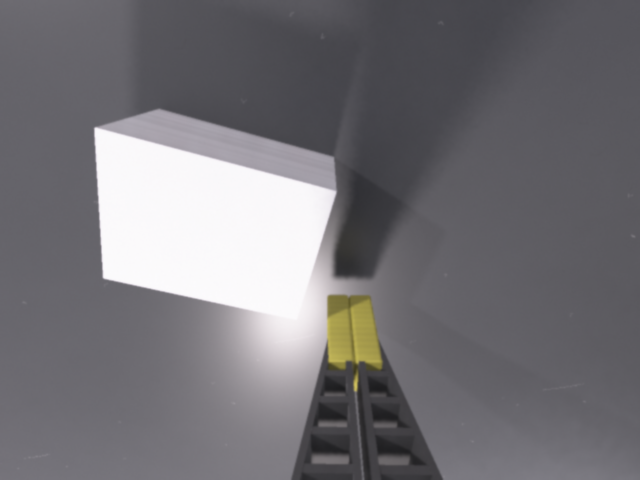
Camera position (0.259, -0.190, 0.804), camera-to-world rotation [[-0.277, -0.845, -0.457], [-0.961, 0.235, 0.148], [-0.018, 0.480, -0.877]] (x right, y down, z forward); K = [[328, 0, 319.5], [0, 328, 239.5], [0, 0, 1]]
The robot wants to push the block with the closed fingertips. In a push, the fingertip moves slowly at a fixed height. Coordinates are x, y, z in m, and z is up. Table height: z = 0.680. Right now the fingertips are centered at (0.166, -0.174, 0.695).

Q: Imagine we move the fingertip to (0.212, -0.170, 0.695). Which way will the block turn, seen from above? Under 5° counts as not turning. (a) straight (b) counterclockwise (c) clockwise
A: b

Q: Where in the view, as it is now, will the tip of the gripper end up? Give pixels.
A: (307, 217)

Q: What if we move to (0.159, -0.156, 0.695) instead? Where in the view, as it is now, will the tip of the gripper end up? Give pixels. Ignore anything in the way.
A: (312, 328)

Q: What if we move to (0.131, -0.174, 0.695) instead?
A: (365, 364)

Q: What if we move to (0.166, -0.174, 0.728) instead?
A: (353, 373)

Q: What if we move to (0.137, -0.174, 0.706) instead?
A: (365, 375)

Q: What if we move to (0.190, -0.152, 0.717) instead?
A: (272, 312)

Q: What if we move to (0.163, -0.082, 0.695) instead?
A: (160, 352)
